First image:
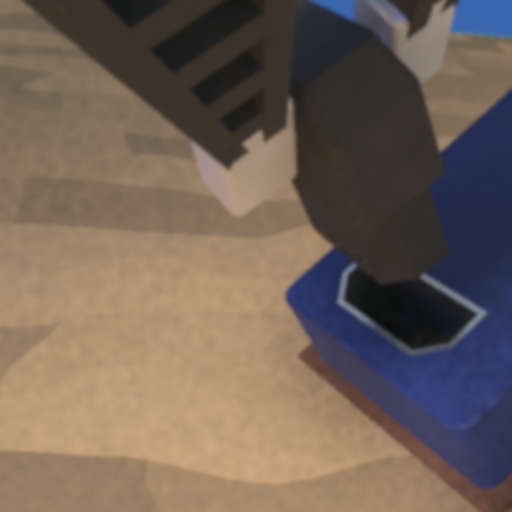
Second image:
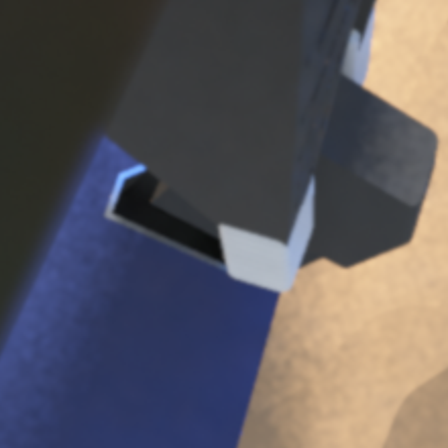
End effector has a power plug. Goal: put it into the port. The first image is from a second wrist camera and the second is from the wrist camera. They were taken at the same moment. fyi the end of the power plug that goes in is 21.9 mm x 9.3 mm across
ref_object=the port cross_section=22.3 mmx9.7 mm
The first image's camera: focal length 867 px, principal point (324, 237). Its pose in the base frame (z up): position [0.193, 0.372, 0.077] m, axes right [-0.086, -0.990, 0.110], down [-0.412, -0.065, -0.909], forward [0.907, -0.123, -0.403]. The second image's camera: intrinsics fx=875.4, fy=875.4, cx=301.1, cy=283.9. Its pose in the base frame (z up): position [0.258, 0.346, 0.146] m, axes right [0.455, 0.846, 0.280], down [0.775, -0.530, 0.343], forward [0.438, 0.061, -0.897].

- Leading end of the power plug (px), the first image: (372, 237)
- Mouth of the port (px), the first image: (400, 301)
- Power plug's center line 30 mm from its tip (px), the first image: (301, 61)
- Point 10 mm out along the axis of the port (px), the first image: (378, 256)
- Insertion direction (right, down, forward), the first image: [0.35, 0.67, 0.66]
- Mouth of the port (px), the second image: (189, 216)
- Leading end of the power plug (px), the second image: (232, 211)
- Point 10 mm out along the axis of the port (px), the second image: (217, 197)
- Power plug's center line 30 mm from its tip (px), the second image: (336, 140)
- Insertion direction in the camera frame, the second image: [-0.50, 0.19, 0.84]
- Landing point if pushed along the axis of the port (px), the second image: (200, 230)
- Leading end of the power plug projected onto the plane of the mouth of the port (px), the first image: (396, 288)
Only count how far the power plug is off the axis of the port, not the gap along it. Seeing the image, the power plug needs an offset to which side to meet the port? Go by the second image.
The left
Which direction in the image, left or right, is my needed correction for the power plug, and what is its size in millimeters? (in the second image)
Left, 2 mm
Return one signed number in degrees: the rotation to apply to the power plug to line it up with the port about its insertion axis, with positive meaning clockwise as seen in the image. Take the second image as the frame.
-4
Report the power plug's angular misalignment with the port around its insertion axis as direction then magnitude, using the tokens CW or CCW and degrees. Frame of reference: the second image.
CW 4
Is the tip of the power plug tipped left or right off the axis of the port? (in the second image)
Right
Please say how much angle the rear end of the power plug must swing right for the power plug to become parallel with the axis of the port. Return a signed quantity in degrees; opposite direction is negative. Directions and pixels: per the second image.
3
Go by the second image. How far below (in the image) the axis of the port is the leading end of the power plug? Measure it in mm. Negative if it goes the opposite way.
2
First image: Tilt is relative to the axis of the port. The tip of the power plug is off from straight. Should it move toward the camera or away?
toward
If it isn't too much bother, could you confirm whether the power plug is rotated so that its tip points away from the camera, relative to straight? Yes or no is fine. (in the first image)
Yes
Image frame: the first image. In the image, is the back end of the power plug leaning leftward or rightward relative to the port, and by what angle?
Rightward, 3°
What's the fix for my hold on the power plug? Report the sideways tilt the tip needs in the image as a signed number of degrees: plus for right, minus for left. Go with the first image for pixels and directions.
3°
